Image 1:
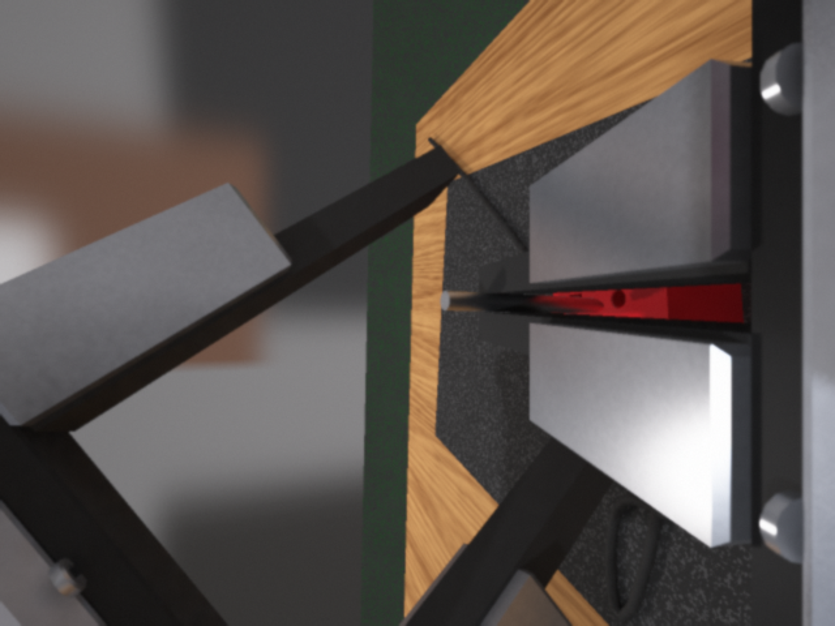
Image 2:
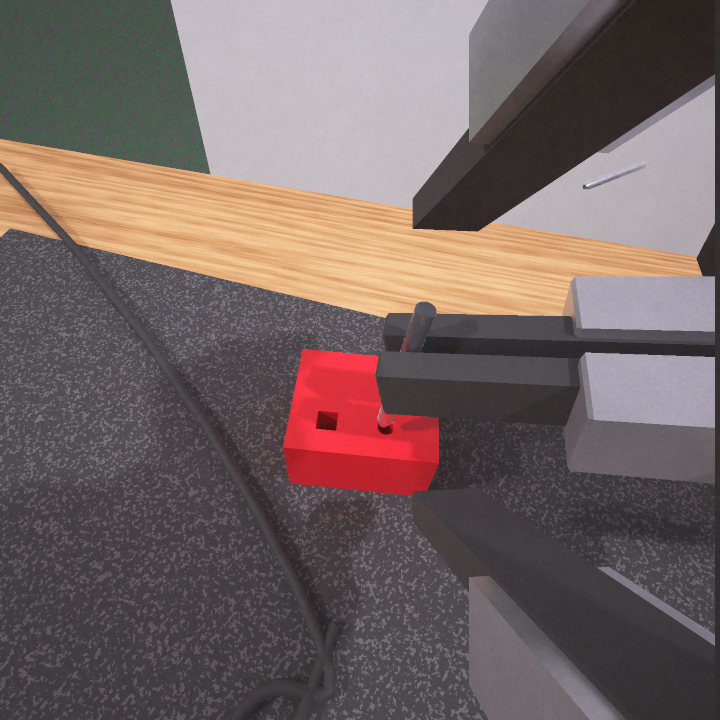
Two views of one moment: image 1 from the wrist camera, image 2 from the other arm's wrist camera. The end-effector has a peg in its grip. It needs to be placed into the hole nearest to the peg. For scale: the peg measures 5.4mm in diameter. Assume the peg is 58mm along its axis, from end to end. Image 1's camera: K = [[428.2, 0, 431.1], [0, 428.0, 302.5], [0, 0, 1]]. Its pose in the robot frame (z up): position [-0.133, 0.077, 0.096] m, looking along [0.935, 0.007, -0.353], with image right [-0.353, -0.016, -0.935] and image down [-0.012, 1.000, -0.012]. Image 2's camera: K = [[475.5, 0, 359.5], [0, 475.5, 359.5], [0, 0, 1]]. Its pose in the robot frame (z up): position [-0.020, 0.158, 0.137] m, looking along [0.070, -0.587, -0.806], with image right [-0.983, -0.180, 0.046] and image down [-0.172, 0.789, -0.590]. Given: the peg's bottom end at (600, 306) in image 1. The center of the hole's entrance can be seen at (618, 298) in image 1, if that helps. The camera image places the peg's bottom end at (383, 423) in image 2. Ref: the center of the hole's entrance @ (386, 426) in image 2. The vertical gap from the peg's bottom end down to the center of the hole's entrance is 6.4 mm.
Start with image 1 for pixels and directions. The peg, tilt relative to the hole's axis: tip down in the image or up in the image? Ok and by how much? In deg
Down, 1°

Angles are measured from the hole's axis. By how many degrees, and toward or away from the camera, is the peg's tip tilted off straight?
5 degrees, away from the camera.

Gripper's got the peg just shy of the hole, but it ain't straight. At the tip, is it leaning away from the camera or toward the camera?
Away

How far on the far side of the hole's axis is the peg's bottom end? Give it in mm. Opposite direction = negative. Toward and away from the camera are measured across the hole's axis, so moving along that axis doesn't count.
+1

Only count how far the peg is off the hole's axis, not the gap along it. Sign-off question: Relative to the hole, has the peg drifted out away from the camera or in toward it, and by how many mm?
Out away from the camera, 1 mm

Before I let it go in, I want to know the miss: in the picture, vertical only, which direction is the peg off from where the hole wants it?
Down

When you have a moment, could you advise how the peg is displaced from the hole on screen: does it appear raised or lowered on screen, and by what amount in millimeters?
Lowered, 3 mm
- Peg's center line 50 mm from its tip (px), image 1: (470, 301)
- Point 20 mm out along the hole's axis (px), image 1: (568, 297)
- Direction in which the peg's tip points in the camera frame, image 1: [0.90, 0.03, 0.44]
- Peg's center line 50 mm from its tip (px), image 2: (417, 330)
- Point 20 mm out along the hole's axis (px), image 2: (391, 397)
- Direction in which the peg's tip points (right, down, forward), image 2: [-0.14, 0.58, 0.80]
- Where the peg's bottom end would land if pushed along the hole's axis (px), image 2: (381, 432)
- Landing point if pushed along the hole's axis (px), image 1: (615, 306)

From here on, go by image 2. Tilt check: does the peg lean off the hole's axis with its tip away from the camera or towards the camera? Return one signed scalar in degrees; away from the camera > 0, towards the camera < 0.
-1
